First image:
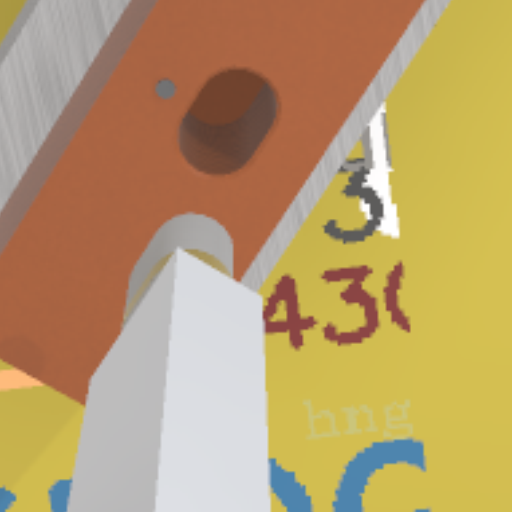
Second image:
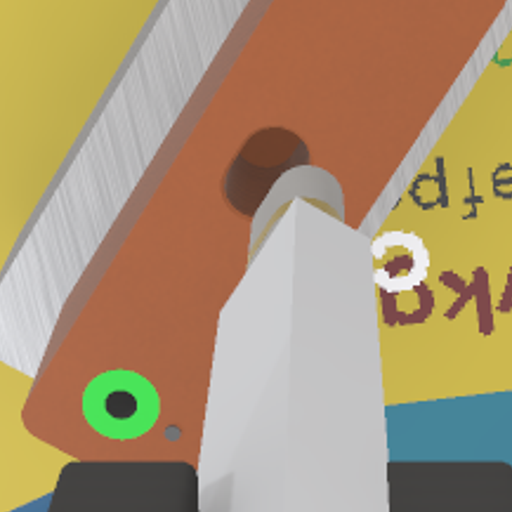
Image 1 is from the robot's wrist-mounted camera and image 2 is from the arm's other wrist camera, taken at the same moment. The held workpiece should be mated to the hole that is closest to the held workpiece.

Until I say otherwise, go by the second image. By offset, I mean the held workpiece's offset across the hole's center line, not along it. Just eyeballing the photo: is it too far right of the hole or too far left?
It's too far right.
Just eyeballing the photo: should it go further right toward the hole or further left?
It should go further left.
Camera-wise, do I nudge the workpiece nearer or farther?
farther
